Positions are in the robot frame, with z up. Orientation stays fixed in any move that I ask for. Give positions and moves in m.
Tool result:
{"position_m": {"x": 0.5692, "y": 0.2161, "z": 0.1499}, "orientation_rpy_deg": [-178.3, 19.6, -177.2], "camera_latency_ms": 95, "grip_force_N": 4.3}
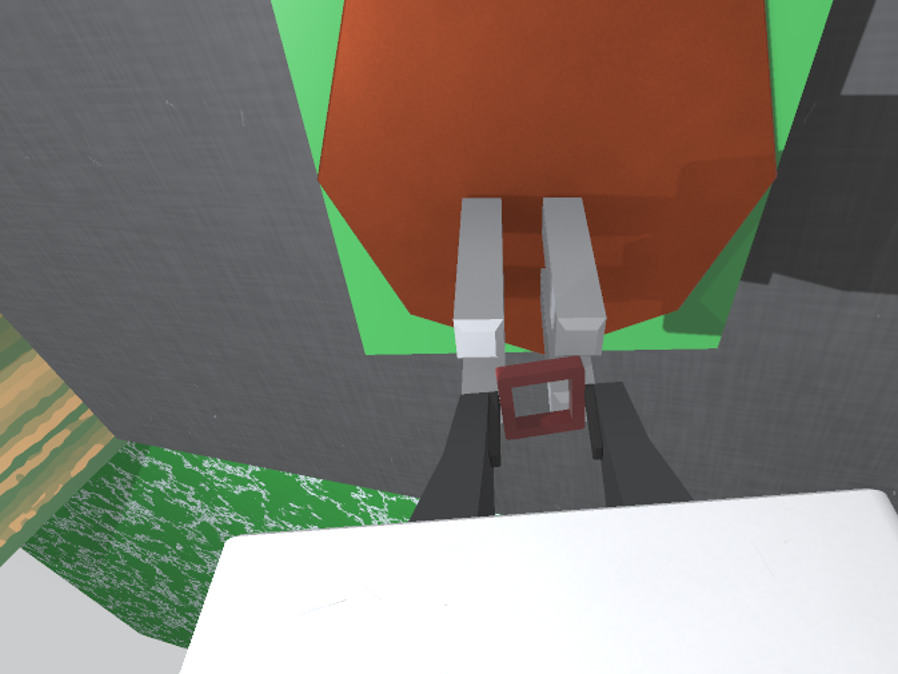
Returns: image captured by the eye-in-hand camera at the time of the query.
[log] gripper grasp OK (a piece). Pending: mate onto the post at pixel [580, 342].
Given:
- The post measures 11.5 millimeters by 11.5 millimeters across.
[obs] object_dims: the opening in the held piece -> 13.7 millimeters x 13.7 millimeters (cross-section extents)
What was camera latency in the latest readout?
95 ms
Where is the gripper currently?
{"x": 0.5692, "y": 0.2161, "z": 0.1499}
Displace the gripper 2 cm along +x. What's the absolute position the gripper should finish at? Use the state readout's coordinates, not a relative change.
{"x": 0.5892, "y": 0.2161, "z": 0.1499}
